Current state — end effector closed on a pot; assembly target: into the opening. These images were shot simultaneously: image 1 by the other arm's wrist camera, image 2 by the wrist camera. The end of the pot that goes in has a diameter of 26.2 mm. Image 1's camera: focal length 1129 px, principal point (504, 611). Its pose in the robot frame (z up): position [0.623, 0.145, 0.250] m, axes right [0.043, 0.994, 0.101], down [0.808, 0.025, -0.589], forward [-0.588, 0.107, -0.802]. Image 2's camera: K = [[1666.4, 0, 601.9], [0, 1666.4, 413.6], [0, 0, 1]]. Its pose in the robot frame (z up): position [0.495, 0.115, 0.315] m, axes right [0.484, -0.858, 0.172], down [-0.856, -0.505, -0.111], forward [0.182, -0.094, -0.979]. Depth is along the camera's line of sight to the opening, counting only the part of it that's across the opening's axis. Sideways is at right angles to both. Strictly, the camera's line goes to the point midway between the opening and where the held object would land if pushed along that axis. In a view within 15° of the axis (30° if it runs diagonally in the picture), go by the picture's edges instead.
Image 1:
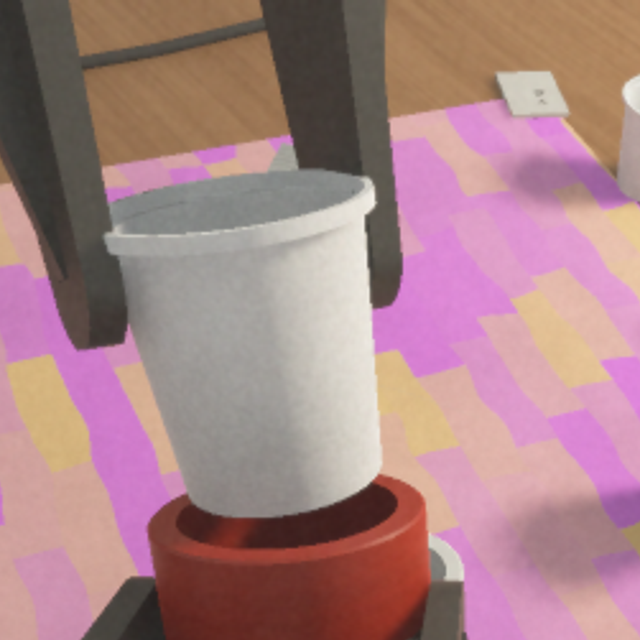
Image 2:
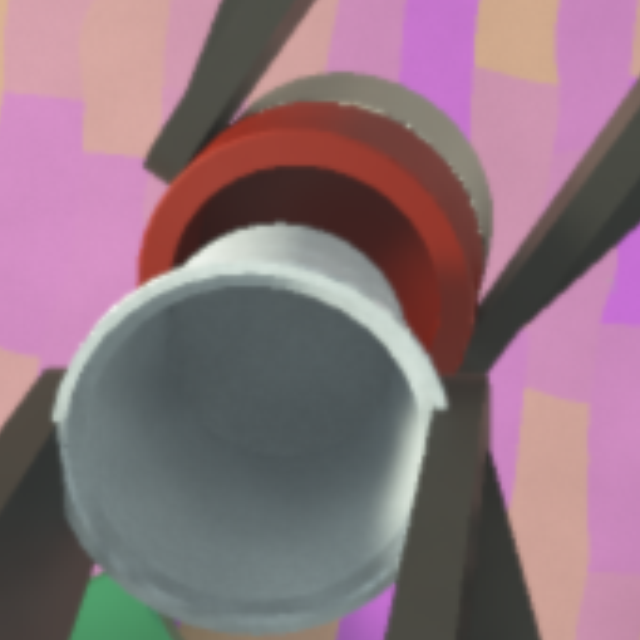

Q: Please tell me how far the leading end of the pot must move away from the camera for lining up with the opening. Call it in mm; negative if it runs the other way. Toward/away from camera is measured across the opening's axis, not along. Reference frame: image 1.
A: -4.7
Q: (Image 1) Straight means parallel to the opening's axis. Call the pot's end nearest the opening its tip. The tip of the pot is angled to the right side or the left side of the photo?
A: It is angled to the right side.
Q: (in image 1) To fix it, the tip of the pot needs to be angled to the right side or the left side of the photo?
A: It needs to be angled to the left side.
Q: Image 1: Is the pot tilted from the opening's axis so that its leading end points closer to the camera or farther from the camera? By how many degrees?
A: 6 deg farther
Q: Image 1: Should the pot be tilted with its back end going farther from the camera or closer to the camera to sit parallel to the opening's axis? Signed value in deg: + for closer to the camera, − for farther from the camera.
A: -6
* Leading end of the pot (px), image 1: (285, 473)
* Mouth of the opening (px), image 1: (288, 509)
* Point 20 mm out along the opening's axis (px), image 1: (270, 358)
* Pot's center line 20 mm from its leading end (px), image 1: (255, 328)
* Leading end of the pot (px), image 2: (283, 345)
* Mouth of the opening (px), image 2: (305, 297)
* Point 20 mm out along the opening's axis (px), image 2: (270, 360)
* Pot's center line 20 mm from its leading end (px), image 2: (268, 401)
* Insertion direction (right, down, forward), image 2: [0.00, -0.37, 0.93]
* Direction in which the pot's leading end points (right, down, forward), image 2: [-0.11, -0.31, 0.95]
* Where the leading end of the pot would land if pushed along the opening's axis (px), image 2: (289, 334)
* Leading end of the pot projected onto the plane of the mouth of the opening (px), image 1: (288, 498)
